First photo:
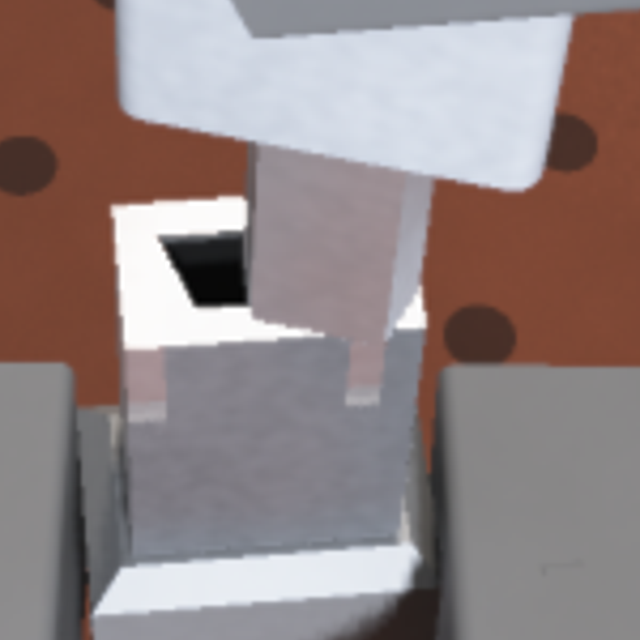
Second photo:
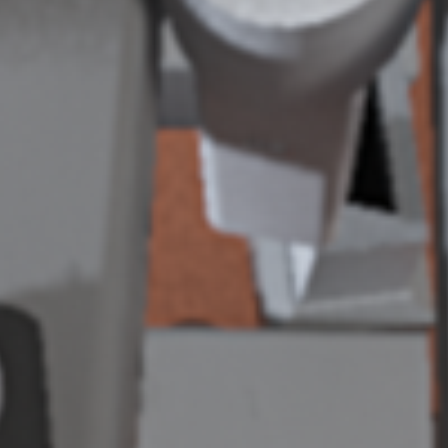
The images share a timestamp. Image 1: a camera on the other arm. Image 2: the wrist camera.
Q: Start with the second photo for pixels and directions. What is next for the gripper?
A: Tilt the grasped component's rear end 3° right, pivoting on its tip. Roll it 18° counterclockwise, as seen from its rear end. Move the grasped component 3 mm right and 2 mm up in the image. Then guide it straight in.
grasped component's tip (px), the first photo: (323, 307)
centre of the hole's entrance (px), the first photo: (267, 266)
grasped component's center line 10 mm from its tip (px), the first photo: (340, 108)
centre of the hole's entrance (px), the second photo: (358, 149)
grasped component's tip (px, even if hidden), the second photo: (293, 172)
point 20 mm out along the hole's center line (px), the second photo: (396, 33)
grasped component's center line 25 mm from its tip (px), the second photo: (297, 24)
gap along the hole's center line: 2 mm
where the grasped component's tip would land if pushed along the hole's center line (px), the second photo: (290, 183)
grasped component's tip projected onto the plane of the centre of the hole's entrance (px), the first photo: (320, 353)
